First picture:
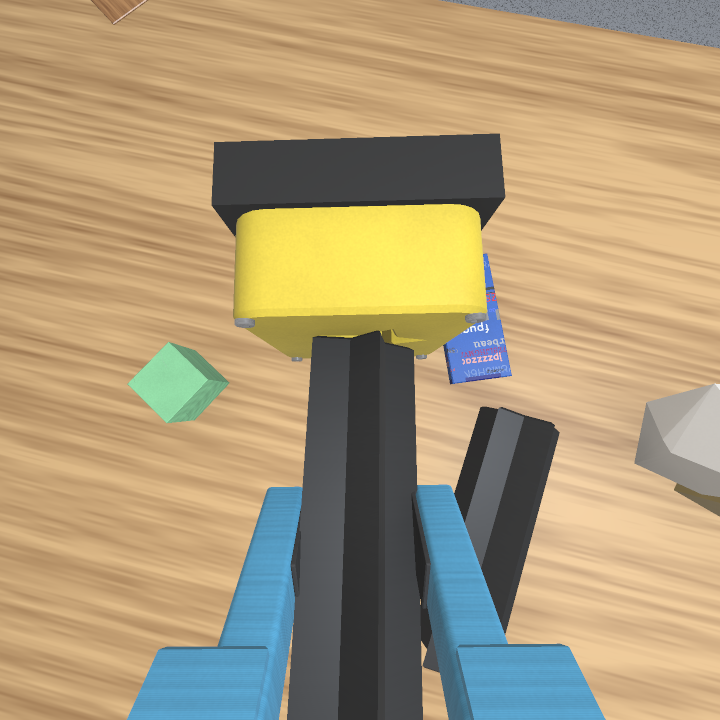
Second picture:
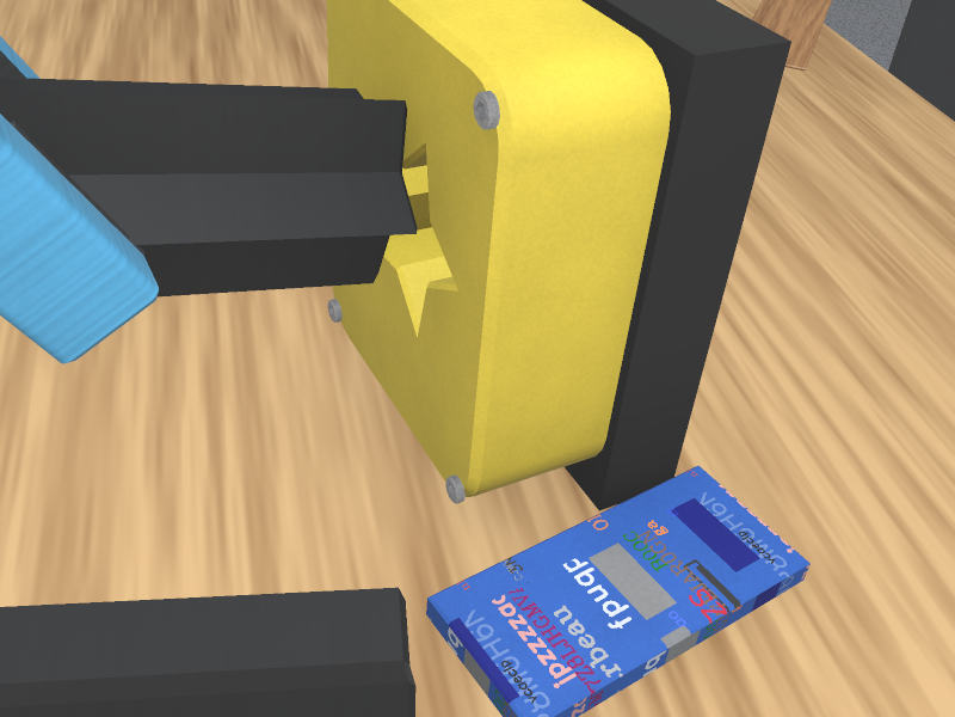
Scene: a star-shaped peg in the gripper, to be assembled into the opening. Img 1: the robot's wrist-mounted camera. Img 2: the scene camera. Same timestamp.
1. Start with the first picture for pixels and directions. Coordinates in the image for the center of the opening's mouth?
[369, 341]
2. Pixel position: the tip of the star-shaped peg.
[360, 346]
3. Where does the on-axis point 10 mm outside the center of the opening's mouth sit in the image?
[370, 365]
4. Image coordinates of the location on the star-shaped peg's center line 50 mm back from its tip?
[356, 483]
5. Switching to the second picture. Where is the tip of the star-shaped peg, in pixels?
[381, 181]
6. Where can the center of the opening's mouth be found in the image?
[405, 228]
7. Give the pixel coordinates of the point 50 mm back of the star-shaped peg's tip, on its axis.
[119, 184]
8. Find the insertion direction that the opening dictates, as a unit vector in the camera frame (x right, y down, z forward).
[0.88, -0.24, 0.40]
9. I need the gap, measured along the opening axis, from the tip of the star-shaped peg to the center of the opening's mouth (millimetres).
3.6 mm
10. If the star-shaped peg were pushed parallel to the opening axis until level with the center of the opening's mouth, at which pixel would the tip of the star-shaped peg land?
[398, 178]
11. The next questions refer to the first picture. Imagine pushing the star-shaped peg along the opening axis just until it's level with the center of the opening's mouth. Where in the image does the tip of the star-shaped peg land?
[359, 337]
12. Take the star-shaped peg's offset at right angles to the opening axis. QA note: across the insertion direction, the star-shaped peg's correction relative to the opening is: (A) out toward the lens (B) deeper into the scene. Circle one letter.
B
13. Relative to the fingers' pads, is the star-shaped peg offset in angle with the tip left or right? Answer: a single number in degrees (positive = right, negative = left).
3
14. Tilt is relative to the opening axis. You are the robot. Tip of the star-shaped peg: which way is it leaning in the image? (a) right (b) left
a
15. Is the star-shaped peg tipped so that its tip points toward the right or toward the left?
Its tip points toward the right.
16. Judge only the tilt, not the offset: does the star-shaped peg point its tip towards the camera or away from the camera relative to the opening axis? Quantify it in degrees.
away, 9°
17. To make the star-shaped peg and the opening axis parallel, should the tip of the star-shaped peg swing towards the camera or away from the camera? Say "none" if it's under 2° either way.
towards
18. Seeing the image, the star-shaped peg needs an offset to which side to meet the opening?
The right
